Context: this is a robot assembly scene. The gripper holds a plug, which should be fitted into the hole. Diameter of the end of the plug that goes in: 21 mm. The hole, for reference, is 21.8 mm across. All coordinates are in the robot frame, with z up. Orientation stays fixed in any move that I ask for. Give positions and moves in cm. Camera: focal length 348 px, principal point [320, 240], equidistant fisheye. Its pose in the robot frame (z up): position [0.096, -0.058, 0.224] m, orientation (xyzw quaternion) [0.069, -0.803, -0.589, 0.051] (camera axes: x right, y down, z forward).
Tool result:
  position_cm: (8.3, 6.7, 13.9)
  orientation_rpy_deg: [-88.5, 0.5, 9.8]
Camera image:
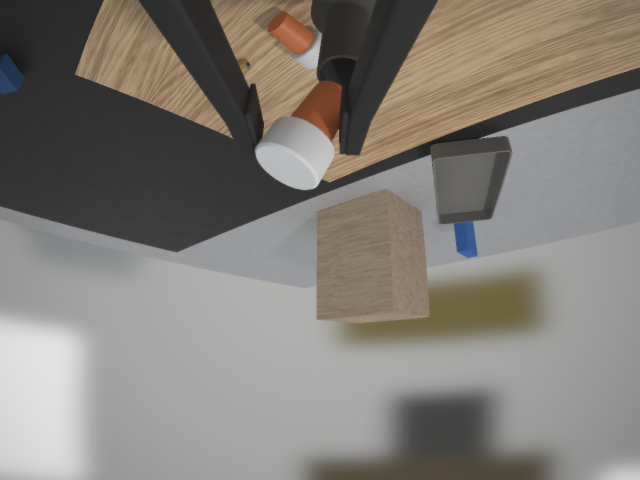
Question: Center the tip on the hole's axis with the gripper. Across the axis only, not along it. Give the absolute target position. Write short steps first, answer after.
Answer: Now at (8.3, 6.7, 13.9)
Move by (-0.3, -0.8, 0.0)
x: 8.3 - 0.3 = 8.0
y: 6.7 - 0.8 = 5.9
z: 13.9 + 0.0 = 13.9
Final answer: (8.0, 5.9, 13.9)

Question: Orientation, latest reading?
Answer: [-88.5, 0.5, 9.8]
